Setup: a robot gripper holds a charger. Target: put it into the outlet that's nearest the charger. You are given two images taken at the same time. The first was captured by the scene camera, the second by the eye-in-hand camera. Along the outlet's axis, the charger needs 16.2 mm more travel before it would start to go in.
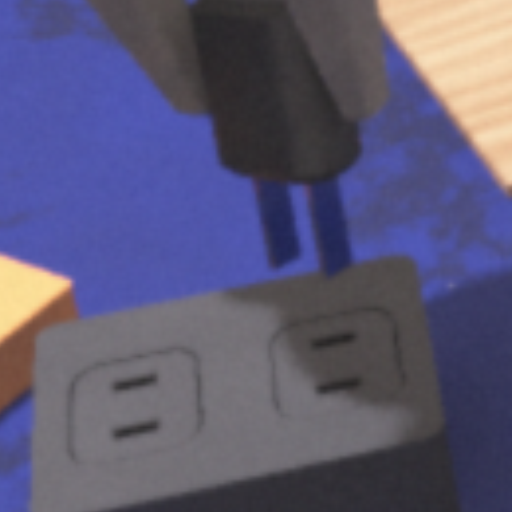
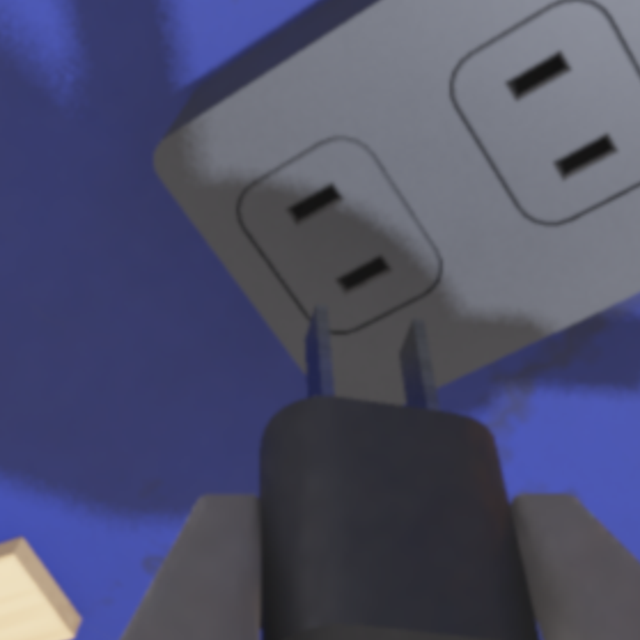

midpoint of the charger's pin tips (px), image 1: [311, 268]
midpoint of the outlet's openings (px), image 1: [336, 362]
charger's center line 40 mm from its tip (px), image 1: [271, 50]
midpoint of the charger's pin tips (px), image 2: [363, 328]
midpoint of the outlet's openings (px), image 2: [339, 240]
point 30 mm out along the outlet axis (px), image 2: [317, 348]
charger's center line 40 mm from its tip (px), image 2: [394, 596]
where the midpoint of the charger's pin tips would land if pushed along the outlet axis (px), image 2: [370, 272]
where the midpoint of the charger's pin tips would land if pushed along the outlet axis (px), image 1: [326, 340]
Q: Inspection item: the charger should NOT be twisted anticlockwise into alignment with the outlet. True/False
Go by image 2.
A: True
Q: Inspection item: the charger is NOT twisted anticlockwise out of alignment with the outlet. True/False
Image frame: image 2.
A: False
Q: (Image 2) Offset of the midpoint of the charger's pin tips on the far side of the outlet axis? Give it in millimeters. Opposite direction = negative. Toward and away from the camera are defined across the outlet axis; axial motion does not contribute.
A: 4
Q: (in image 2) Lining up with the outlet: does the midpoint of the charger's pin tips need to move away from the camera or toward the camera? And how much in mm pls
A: toward, 4 mm
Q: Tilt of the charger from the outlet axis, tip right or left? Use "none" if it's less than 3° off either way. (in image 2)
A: left
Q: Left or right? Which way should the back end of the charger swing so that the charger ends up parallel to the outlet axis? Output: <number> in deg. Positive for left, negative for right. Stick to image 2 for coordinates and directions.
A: 10
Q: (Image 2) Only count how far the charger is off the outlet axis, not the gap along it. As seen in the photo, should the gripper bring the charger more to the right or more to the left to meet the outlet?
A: It should bring it more to the left.
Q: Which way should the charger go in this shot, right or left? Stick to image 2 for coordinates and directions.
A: It should go left.
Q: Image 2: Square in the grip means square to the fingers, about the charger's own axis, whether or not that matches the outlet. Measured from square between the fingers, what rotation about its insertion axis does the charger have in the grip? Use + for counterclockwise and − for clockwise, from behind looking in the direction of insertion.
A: -12°
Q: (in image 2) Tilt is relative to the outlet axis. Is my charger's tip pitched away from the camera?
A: No.
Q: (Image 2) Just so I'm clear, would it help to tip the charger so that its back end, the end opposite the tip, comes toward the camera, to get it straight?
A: Yes
